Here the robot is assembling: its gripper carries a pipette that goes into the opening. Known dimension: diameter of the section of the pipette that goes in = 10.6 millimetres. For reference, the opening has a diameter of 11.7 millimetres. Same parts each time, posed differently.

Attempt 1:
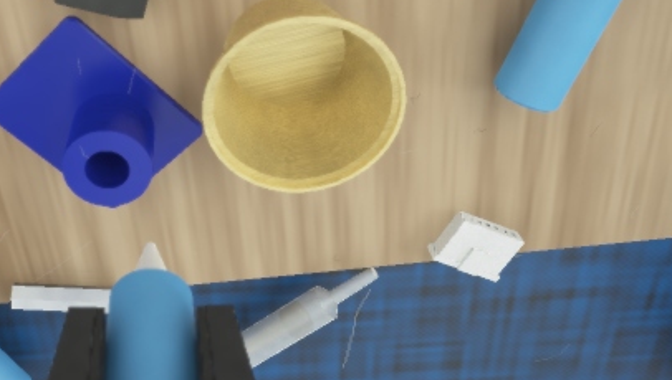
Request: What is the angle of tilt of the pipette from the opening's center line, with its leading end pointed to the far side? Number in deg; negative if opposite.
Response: 0

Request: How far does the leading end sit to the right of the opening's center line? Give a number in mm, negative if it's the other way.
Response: +12.0

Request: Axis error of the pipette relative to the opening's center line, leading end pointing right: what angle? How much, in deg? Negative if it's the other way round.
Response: -2

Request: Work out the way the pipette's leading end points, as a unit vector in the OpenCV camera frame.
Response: [-0.01, -0.49, 0.87]

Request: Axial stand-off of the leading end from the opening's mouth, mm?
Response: 30.7 mm

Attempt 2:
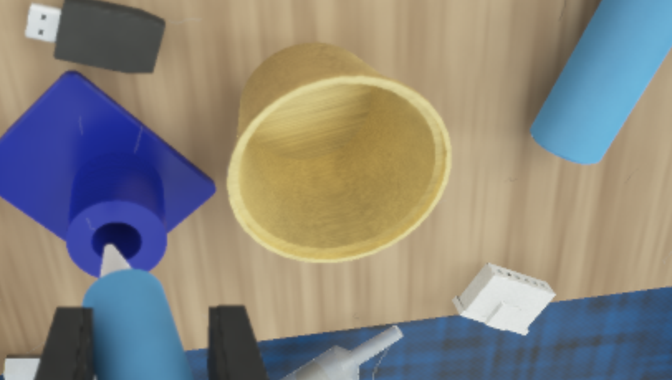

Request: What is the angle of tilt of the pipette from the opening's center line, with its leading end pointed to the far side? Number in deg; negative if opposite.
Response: +1

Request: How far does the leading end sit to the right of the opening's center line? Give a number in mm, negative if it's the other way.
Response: -1.6

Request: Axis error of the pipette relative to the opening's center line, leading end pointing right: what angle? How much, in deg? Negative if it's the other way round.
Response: -11

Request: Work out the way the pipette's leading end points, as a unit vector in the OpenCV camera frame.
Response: [-0.22, -0.47, 0.85]

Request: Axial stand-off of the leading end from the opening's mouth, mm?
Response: 7.2 mm

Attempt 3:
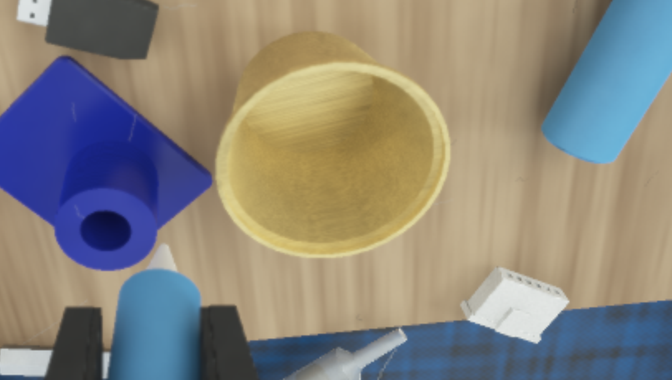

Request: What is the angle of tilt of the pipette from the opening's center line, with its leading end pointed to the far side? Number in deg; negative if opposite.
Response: 0

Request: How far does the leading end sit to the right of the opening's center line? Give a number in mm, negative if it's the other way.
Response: +13.2

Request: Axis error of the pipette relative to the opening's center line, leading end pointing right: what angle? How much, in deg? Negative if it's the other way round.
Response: +2

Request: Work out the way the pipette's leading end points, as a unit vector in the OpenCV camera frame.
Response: [0.06, -0.48, 0.88]

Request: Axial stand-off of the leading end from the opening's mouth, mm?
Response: 5.0 mm
